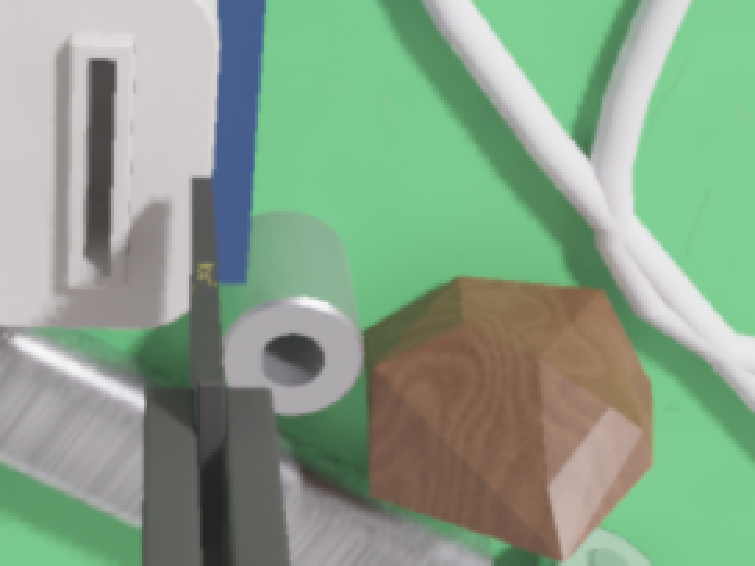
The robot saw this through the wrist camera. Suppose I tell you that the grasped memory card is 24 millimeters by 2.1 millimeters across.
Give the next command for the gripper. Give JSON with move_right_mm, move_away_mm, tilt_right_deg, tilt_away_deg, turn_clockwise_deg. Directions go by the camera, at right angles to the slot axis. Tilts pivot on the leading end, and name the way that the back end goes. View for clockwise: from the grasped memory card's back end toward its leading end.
{"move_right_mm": -10.0, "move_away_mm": -11.1, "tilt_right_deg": 0, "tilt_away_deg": 4, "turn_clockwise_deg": 2}
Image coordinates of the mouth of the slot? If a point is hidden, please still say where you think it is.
[99, 171]
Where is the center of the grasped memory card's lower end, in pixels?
[200, 283]
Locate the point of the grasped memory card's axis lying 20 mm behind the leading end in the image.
[205, 414]
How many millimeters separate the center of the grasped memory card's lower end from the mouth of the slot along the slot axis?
2.5 mm
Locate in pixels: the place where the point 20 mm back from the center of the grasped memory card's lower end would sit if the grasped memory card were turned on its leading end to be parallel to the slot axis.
[204, 425]
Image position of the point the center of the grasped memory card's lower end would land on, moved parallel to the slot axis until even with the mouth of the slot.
[199, 268]
